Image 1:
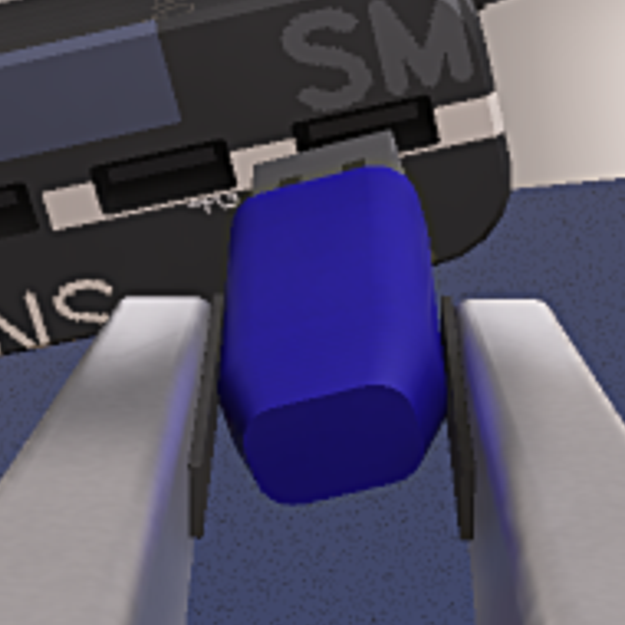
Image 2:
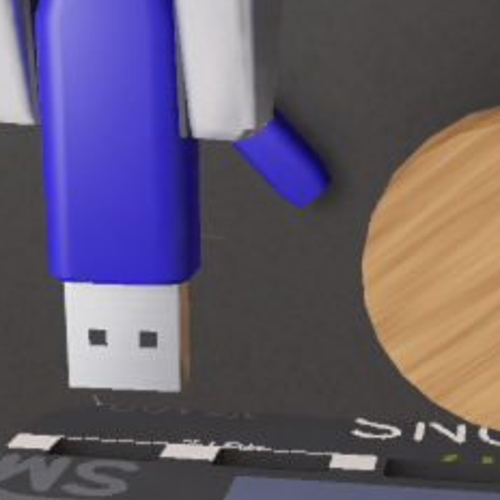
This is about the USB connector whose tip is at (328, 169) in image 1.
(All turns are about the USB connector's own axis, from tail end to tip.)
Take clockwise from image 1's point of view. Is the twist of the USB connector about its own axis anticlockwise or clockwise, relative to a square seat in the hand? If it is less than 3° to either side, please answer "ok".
anticlockwise
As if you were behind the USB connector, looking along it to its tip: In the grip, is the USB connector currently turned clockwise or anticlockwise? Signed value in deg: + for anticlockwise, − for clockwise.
15.7
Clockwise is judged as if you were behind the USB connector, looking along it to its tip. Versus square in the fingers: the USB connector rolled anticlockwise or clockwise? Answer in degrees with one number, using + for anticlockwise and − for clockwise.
15.7
